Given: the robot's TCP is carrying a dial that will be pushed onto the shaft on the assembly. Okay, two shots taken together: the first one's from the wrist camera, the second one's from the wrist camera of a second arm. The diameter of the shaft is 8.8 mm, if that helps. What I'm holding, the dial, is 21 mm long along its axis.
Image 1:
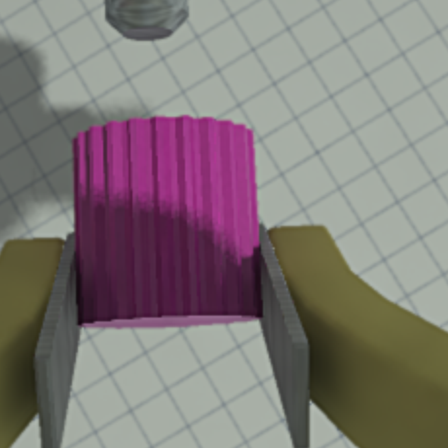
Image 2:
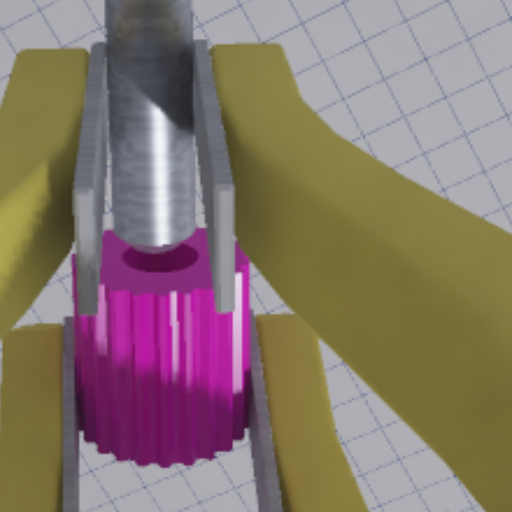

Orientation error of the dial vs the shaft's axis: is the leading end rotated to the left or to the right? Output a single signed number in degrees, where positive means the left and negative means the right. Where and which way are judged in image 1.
0

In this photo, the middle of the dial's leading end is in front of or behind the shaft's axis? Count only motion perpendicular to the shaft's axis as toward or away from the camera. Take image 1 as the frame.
behind

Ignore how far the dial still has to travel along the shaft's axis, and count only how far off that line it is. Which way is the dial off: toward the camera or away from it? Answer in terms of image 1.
Away from the camera, 14 mm.

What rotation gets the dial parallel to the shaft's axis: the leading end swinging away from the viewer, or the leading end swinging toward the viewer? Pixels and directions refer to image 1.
toward

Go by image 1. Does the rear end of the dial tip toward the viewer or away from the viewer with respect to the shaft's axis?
toward
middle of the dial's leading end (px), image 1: (163, 138)
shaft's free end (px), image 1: (147, 33)
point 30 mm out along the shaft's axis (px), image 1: (161, 321)
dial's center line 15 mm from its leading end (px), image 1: (168, 266)
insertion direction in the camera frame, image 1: [-0.05, -0.99, 0.13]
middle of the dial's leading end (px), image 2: (160, 256)
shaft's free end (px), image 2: (154, 241)
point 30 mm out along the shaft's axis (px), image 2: (161, 484)
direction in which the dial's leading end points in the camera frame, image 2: [-0.02, -0.97, -0.24]
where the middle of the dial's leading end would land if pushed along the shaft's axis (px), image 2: (158, 189)
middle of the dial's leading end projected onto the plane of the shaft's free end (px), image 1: (160, 66)

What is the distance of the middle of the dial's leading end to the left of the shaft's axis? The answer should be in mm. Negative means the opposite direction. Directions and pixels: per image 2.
-1

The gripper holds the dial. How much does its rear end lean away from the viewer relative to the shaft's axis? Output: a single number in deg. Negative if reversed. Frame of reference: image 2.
-3
